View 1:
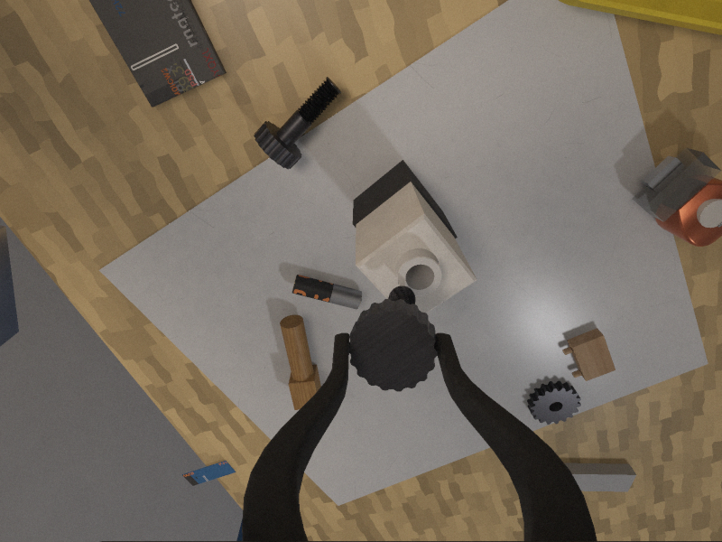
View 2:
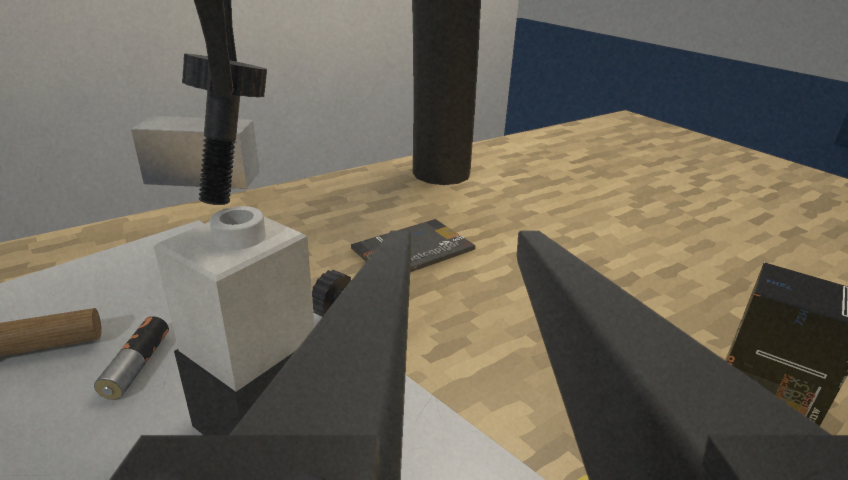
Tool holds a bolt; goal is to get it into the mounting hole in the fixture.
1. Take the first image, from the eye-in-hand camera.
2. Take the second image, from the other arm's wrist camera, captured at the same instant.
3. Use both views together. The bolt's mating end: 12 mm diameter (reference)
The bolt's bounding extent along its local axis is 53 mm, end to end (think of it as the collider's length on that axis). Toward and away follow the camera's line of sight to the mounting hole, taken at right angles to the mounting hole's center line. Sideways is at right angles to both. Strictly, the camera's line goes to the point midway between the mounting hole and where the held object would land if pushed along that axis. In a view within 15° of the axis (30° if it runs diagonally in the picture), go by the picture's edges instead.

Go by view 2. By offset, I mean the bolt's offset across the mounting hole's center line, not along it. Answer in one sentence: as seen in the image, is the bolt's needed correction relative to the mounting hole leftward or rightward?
Its needed correction is rightward.
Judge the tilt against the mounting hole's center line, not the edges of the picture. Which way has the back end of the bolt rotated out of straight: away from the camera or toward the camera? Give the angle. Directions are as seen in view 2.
Away from the camera, 8°
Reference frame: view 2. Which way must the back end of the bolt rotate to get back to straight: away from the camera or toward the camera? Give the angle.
Toward the camera, 8°
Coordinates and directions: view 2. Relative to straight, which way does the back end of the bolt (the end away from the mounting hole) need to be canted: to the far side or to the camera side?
Camera side
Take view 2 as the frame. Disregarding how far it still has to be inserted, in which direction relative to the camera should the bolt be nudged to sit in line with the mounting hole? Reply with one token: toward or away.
toward
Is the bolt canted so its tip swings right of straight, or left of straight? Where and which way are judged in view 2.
Left
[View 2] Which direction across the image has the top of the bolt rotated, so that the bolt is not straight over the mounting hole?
Right
